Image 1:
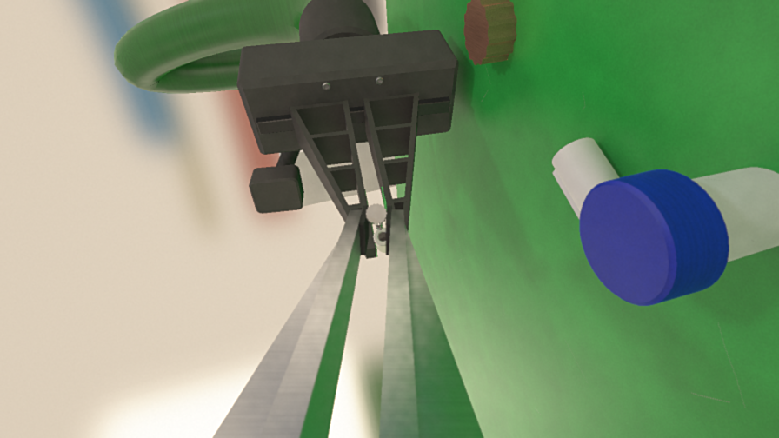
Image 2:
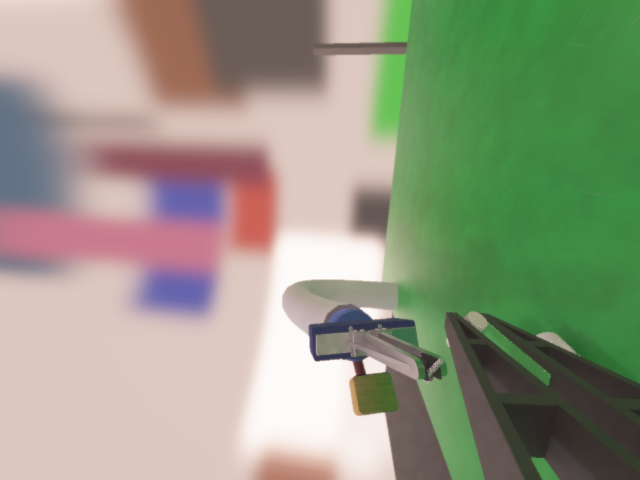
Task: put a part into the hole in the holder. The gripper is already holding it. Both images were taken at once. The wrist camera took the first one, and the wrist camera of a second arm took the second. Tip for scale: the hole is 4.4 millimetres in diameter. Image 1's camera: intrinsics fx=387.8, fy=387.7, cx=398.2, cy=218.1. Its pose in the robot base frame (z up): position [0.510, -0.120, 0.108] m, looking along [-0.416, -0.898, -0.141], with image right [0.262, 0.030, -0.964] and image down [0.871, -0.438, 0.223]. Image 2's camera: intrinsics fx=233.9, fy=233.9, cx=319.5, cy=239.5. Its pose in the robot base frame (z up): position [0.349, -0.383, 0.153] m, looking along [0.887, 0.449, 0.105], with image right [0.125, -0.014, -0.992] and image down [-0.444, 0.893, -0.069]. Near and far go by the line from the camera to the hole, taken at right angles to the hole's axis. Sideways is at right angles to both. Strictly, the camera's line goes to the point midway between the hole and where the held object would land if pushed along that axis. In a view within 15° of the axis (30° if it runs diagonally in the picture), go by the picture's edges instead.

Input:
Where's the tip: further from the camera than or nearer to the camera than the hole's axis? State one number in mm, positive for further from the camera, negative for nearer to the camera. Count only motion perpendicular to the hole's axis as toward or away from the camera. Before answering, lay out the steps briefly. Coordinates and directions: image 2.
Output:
Tip at (441, 360), hole at (454, 344)
Gap along the axis ≈ 16.4 mm
Pushed straight in, it lands at (454, 346)
Its miss has a component of 1.7 px nearer to the camera
Scale that way ≈ 1.45 px/mm
Offset = 1.7 / 1.45 = 1.2 mm
Final answer: -1.2
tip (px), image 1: (379, 227)
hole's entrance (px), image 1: (383, 236)
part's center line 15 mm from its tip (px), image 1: (377, 219)
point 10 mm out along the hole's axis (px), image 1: (382, 232)
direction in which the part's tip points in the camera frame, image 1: [0.00, 0.21, 0.98]
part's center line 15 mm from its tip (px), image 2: (431, 370)
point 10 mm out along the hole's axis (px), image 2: (446, 352)
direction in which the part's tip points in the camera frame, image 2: [0.08, -0.76, -0.64]
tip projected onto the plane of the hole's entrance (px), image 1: (381, 234)
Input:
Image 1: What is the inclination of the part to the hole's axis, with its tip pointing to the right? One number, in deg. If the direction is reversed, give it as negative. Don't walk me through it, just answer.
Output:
0
